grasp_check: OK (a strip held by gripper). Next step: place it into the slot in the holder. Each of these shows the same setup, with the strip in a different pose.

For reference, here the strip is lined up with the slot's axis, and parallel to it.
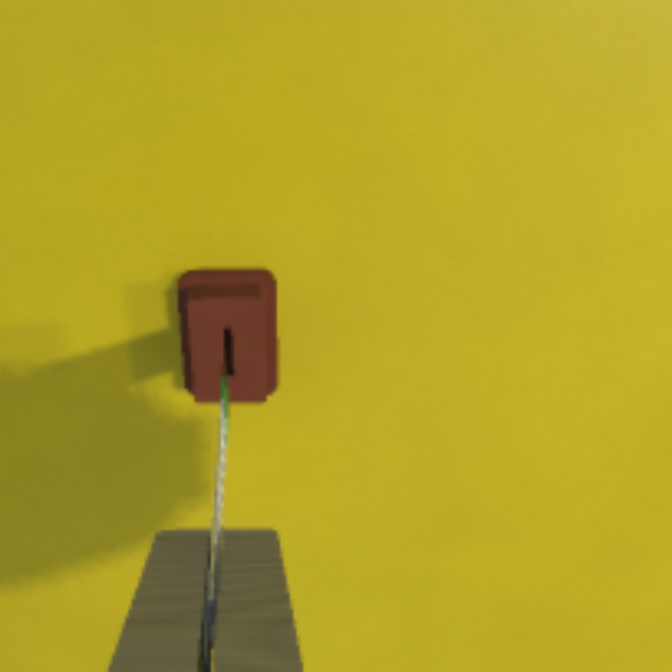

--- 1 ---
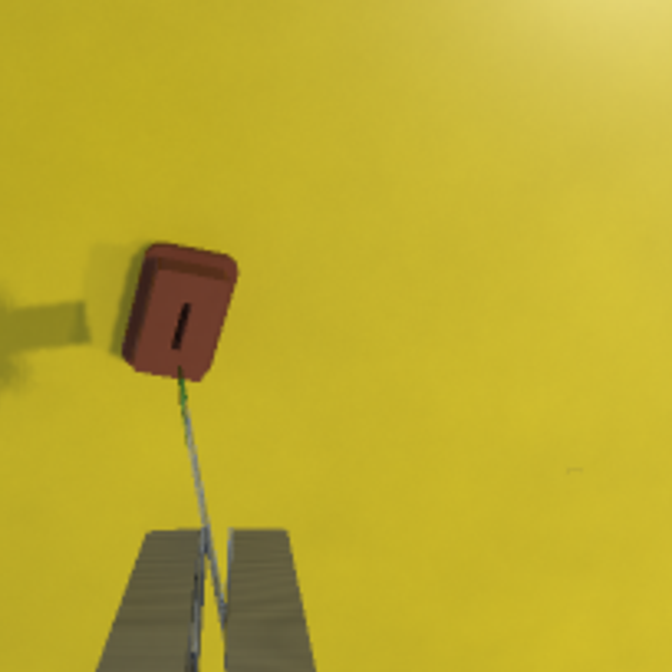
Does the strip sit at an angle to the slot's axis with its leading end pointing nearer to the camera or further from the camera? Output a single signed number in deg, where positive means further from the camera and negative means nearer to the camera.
-1
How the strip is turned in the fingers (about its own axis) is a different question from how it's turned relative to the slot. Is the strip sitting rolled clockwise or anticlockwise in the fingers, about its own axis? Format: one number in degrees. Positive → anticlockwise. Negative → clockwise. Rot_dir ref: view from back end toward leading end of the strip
0
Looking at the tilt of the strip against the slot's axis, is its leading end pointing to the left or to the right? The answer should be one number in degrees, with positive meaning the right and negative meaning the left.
-2
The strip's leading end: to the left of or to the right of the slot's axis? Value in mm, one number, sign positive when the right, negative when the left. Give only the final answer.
-1
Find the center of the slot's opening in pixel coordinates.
(180, 327)
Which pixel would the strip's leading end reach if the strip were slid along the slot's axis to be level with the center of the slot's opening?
(174, 333)
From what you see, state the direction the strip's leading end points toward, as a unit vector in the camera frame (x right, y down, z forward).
[-0.17, -0.58, 0.80]
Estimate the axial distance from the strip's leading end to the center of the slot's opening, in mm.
18 mm

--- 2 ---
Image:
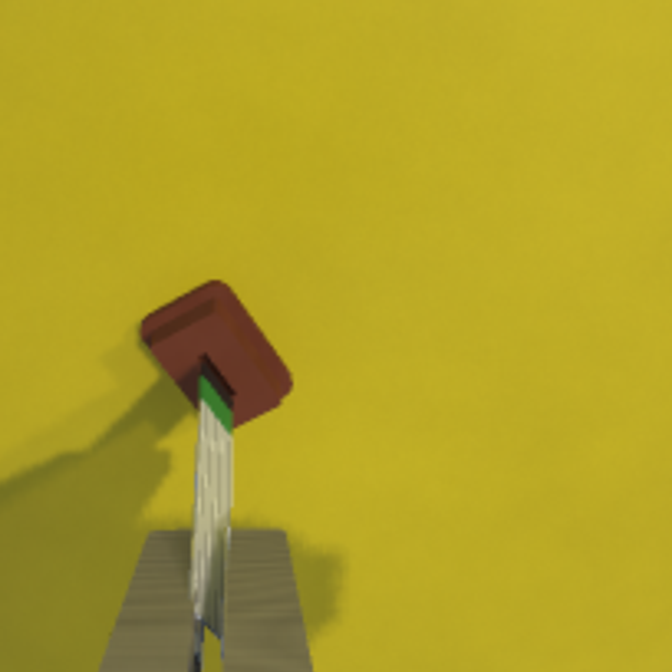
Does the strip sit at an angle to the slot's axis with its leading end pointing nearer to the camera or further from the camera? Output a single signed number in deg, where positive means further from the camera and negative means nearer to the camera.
0
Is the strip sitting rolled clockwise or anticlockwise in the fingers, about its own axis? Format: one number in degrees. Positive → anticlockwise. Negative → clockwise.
+29
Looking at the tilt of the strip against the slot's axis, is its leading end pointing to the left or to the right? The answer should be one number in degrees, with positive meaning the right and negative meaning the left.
0
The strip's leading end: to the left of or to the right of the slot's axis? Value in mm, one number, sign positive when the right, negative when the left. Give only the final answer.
0
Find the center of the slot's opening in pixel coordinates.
(217, 376)
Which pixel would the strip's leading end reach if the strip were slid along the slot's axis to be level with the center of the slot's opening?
(217, 377)
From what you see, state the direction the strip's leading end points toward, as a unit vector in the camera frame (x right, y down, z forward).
[-0.02, -0.60, 0.80]
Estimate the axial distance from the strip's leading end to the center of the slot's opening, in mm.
1 mm

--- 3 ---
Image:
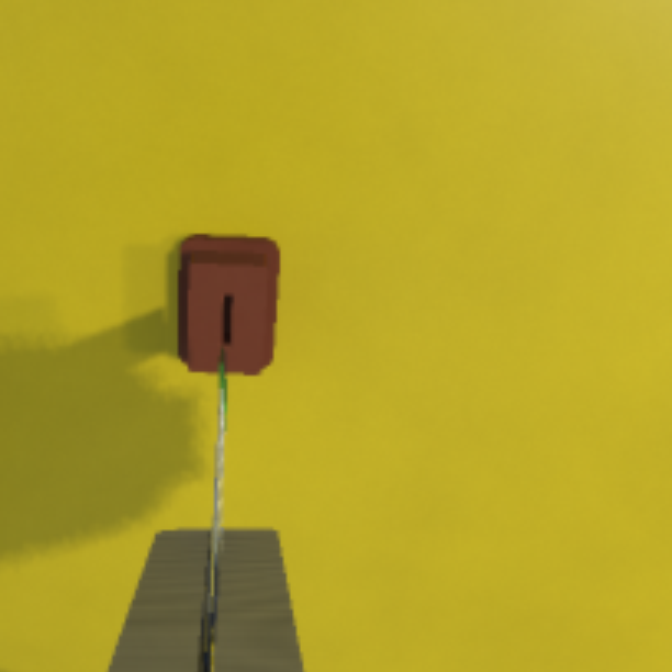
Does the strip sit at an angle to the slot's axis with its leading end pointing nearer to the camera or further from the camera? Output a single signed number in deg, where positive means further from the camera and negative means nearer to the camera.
-6
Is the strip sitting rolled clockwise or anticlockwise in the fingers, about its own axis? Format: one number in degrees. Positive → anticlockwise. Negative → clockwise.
0
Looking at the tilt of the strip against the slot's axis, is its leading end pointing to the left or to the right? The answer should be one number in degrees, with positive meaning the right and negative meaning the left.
-1
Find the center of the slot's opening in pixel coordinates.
(226, 320)
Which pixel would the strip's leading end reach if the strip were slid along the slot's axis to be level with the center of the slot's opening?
(226, 335)
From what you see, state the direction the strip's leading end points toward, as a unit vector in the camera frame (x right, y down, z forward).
[-0.01, -0.66, 0.75]
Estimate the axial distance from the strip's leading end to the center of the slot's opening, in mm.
11 mm

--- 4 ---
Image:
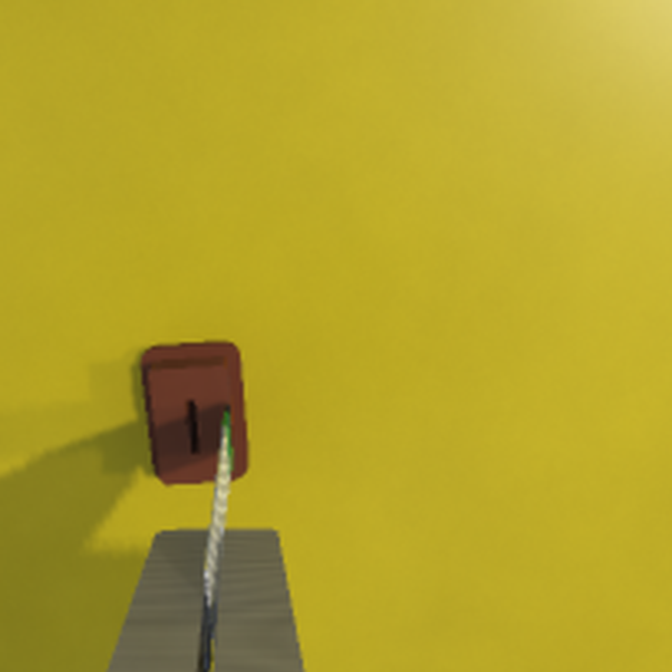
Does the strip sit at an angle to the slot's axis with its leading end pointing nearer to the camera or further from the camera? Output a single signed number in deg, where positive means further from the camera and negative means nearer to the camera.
0
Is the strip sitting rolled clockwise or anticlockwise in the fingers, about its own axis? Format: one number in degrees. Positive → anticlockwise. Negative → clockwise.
+2
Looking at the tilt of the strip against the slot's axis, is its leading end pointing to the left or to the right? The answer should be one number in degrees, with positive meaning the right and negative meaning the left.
0
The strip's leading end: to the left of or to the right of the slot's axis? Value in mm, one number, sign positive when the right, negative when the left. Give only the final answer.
+6
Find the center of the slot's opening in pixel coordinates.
(193, 427)
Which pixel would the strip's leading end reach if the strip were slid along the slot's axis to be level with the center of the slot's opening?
(229, 425)
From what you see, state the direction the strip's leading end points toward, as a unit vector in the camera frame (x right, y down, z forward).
[0.01, -0.40, 0.92]
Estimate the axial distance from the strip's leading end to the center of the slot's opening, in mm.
1 mm

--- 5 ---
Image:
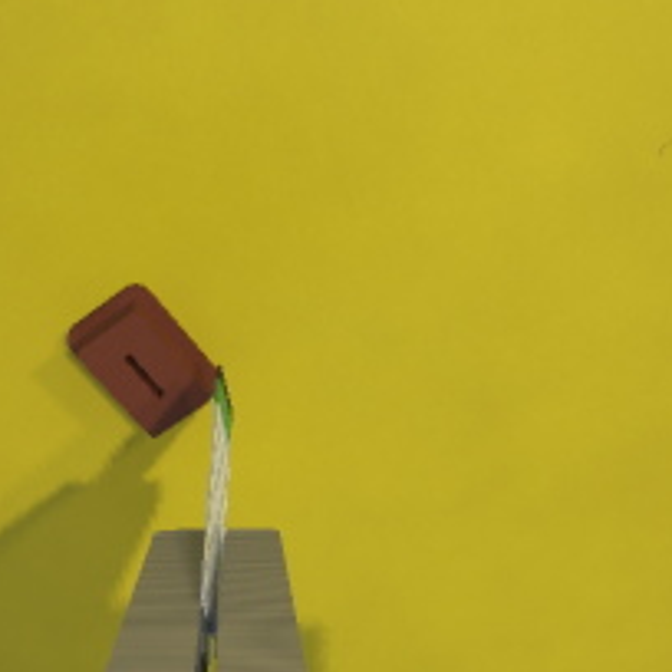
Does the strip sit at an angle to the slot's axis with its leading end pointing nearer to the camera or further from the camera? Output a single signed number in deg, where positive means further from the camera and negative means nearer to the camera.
-3
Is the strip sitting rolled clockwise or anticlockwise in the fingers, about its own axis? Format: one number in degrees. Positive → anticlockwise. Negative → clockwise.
+9
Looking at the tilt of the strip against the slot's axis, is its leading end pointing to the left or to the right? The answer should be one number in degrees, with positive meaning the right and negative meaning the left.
+4
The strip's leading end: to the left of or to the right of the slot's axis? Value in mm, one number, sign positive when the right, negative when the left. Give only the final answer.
+13
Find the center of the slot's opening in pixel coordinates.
(144, 377)
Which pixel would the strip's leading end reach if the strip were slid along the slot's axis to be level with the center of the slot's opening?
(223, 372)
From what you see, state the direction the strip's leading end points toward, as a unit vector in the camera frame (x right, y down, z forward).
[0.00, -0.58, 0.81]
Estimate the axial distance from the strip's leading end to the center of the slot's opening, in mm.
5 mm

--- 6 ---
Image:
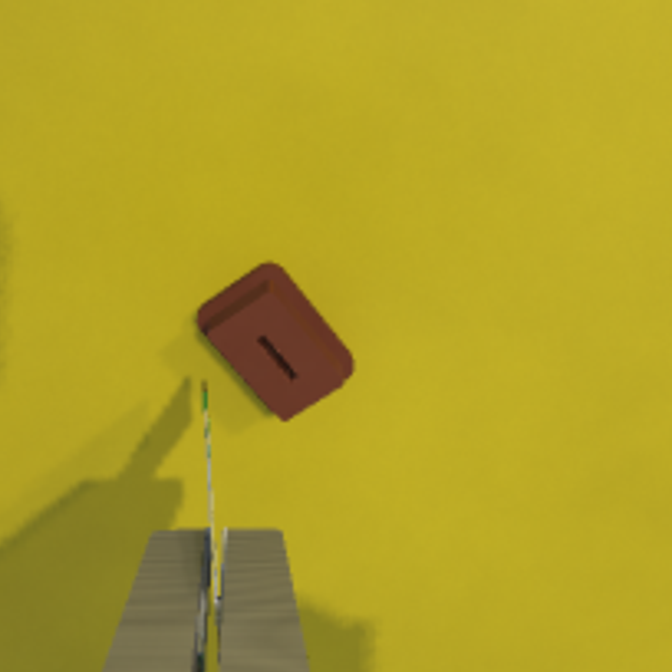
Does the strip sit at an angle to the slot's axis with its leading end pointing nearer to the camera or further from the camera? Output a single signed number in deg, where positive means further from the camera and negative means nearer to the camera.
+3
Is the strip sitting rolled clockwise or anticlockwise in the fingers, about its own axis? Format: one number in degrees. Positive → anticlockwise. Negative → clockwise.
0
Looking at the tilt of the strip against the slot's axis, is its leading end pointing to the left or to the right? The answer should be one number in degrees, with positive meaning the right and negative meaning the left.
-4
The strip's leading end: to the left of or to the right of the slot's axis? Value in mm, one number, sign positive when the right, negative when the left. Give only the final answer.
-11
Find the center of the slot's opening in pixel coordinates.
(277, 359)
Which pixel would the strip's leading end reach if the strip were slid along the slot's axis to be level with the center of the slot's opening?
(205, 398)
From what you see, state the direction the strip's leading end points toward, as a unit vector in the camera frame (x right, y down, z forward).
[-0.08, -0.51, 0.86]
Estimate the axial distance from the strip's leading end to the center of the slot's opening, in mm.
1 mm

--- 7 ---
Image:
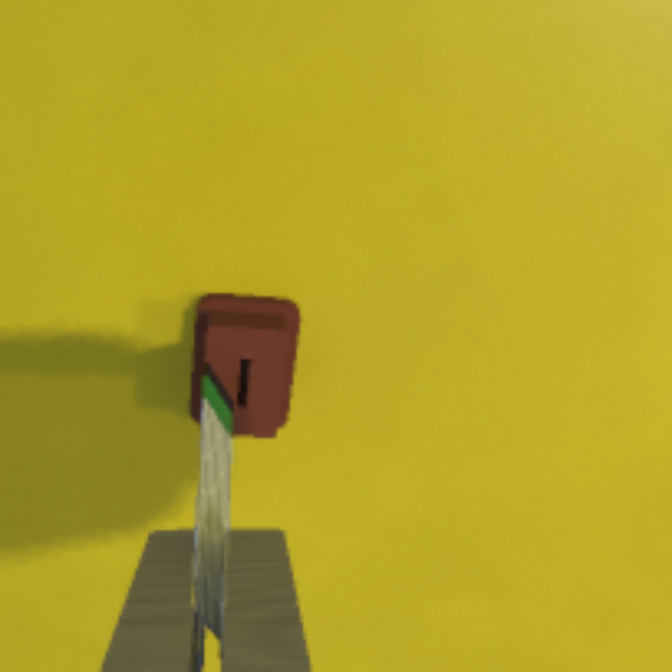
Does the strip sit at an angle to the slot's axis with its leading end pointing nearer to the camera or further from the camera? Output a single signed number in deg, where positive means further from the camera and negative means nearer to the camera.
-1
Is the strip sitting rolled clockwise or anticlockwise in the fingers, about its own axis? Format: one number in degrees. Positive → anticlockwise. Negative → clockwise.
+25
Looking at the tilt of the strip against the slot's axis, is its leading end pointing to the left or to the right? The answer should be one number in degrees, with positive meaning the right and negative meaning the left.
-1
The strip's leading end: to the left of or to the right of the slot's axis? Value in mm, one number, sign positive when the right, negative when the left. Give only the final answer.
-4
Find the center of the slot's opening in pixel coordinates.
(243, 384)
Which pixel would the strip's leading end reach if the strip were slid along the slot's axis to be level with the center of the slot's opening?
(218, 380)
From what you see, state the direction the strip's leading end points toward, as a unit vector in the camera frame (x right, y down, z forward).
[-0.02, -0.60, 0.80]
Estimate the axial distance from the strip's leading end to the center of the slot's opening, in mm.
1 mm
